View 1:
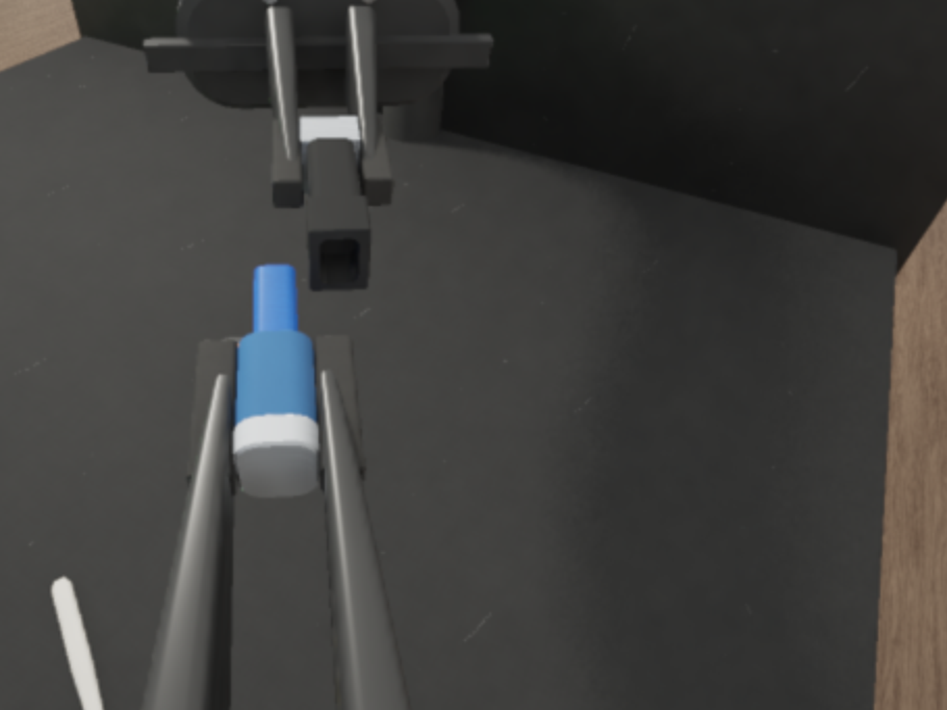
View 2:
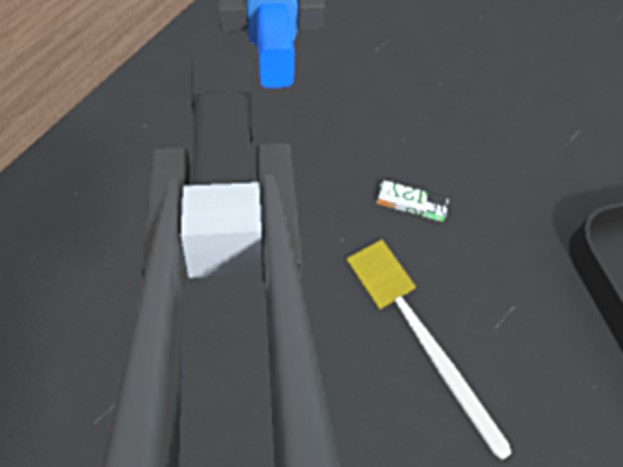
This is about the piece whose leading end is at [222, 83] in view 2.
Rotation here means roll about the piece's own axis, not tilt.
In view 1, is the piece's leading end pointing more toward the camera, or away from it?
Toward
